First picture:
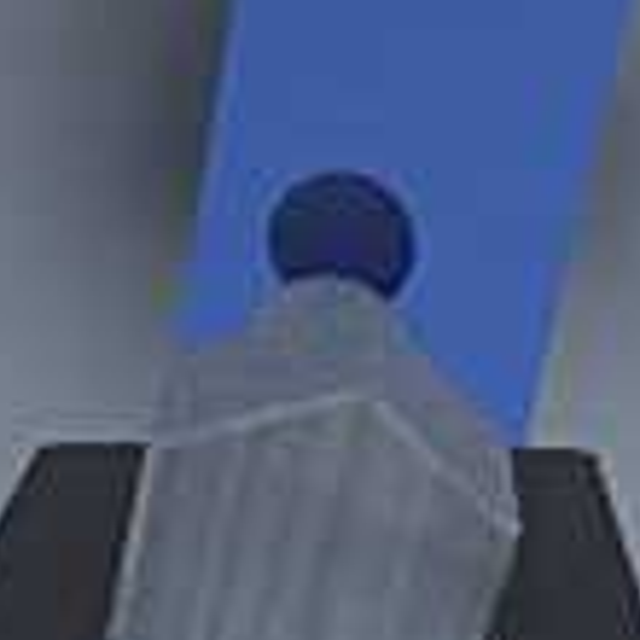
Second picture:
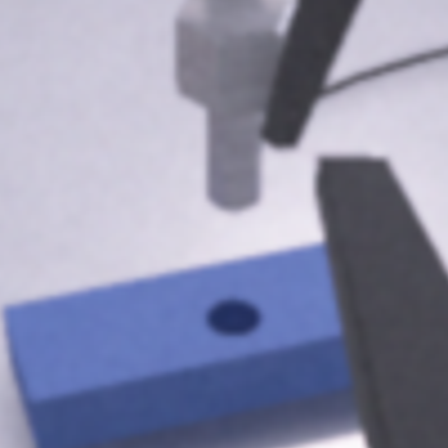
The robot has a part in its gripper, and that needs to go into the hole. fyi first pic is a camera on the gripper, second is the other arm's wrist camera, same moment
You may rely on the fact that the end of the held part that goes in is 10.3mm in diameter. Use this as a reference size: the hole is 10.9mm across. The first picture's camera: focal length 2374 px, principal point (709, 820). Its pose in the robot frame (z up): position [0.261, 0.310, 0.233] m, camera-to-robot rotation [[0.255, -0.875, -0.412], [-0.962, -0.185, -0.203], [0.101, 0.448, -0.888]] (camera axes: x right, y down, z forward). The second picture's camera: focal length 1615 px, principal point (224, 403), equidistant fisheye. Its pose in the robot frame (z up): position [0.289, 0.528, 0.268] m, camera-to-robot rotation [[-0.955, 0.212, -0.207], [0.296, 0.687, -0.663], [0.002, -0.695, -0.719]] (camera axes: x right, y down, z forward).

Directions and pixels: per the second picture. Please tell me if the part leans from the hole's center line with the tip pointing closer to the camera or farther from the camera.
Closer

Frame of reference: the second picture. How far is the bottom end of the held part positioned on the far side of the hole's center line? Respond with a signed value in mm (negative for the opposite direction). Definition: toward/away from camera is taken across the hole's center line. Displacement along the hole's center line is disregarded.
0

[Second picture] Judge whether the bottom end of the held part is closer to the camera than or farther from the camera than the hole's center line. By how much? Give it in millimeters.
0 mm

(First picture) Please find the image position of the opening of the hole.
(341, 244)

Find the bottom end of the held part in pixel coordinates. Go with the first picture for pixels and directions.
(327, 352)

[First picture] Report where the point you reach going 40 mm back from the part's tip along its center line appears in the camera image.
(314, 585)

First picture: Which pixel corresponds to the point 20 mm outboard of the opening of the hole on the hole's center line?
(331, 314)

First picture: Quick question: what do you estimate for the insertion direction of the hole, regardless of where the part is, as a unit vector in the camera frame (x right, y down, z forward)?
[-0.10, -0.45, 0.89]

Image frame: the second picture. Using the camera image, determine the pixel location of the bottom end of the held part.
(234, 199)

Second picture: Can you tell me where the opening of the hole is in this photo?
(233, 317)

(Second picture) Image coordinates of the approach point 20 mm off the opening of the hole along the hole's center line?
(234, 239)

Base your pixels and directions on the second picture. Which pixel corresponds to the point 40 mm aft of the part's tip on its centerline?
(235, 10)

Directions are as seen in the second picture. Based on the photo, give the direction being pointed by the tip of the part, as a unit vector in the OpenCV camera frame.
[0.00, 0.71, 0.70]

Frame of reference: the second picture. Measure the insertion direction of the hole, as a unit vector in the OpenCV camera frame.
[0.00, 0.69, 0.72]

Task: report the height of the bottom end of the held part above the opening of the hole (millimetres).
29 mm

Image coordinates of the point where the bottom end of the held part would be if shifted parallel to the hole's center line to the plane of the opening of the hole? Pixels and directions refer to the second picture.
(233, 317)

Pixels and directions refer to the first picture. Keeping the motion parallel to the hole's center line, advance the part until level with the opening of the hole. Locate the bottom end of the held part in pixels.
(344, 244)
